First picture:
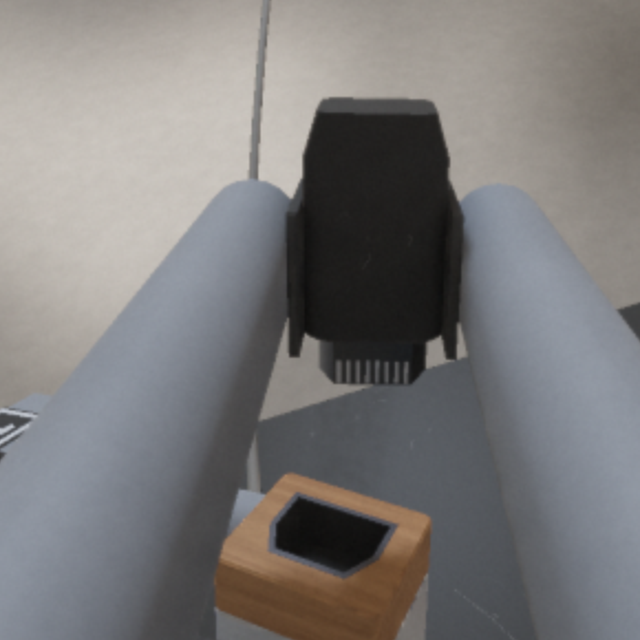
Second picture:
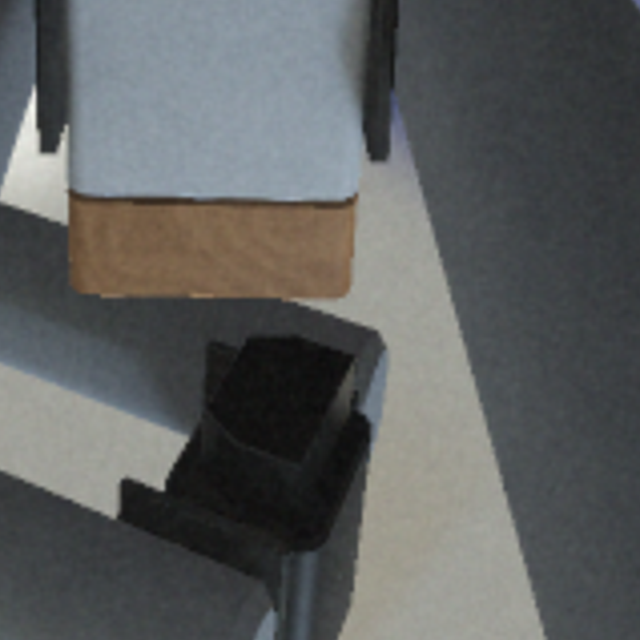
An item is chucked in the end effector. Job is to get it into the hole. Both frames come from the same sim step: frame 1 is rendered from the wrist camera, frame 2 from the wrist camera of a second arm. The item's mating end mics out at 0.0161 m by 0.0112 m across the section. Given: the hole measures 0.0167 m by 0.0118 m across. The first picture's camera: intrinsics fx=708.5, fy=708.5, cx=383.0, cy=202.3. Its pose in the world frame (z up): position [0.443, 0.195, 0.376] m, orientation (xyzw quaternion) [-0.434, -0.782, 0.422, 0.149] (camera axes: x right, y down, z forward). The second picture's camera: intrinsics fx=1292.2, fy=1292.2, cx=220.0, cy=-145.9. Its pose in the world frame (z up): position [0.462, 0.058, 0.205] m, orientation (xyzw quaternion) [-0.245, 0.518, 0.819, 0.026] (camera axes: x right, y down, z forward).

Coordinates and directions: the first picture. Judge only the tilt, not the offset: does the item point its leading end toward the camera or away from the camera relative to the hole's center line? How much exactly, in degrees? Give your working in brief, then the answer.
If it were straight, the item would be seen about 62° from end-on
It's seen about 61° from end-on
Its back end leans 62 - 61 = 1° toward the camera, so its leading end points away from the camera
=> 1° away
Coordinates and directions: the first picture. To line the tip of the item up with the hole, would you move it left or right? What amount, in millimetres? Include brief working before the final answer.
Leading end at (372, 366), hole at (326, 534)
Gap along the axis ≈ 26.5 mm
Pushed straight in, it lands at (367, 514)
Its miss has a component of 40.7 px right
Scale that way ≈ 6.31 px/mm
Offset = 40.7 / 6.31 = 6.5 mm
=> 6.5 mm left
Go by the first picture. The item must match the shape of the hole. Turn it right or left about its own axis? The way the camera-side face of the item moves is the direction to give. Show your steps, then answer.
Across its leading end, its midline runs from (319, 365) to (425, 367)
Matched to the hole, that would run from (325, 355) to (422, 377)
So it's rolled about 23° right
=> Left
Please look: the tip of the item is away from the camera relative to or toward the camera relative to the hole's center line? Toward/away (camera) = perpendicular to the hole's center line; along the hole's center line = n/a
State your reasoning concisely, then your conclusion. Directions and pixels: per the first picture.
The first picture: leading end at (372, 366), hole at (326, 534)
The second picture: leading end at (277, 389), hole at (212, 192)
Let g be the gap along the axis, d the offset away from the first picture's camera, and s the offset to the right in the first picture
s ≈ 6.4 mm
In the first picture it looks 23.1 mm out along the axis: 0.76 g + 0.64 d - 0.02 s = 23.1
In the second picture it looks 6.9 mm across the axis (right is positive): 0.91 d + 0.42 s = 6.9
Solving: g = 26.7 mm, d = 4.6 mm
=> Away
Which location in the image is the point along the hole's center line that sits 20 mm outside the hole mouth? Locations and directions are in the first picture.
(328, 420)
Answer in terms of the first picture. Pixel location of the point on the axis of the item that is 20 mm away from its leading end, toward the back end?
(374, 242)
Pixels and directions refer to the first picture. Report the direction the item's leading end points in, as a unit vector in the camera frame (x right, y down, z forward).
[-0.02, 0.96, 0.28]
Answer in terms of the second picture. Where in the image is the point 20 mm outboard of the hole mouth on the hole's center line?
(208, 366)
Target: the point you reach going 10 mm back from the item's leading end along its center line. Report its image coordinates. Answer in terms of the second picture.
(271, 463)
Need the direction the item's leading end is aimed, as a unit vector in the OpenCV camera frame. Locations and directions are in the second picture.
[0.05, -0.92, -0.38]
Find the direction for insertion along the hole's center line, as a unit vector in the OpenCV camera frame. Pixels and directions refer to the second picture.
[0.02, -0.92, -0.38]
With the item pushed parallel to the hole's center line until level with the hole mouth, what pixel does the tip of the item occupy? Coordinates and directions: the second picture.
(288, 168)
